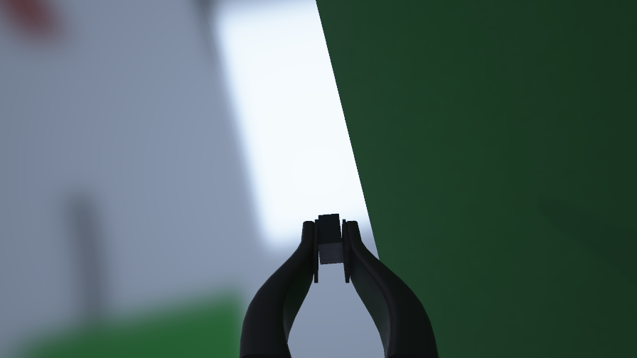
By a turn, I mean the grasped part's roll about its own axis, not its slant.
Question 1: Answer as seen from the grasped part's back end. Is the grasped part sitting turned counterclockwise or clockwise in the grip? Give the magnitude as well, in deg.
5° counterclockwise
